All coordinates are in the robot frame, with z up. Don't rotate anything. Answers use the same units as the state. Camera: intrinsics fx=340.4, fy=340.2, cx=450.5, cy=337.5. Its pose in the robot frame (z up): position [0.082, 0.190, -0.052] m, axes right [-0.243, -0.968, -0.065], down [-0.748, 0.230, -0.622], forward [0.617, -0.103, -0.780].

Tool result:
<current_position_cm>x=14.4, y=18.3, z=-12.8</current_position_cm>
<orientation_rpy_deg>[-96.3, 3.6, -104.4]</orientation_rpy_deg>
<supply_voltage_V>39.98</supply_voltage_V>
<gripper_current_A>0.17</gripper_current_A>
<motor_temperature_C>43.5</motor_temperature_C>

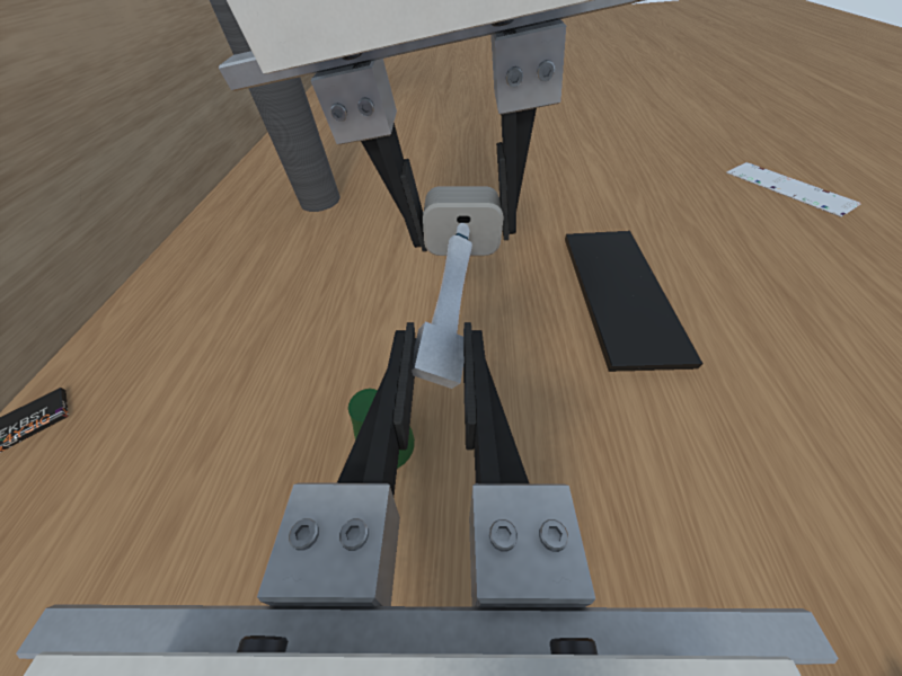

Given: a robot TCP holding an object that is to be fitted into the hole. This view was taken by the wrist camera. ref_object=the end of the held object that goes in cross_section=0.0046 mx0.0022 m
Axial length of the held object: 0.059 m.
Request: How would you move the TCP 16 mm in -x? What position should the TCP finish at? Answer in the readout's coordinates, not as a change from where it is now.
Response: x=12.8, y=18.3, z=-12.8
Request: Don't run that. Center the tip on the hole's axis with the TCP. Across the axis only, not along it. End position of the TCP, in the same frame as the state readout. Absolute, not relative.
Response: x=14.4, y=18.3, z=-12.8
